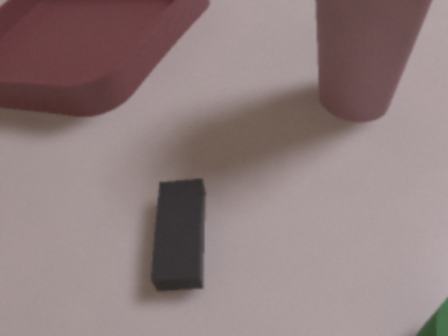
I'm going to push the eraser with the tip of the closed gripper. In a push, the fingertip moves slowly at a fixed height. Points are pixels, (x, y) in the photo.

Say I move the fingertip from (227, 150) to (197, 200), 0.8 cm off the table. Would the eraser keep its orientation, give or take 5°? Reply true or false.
true
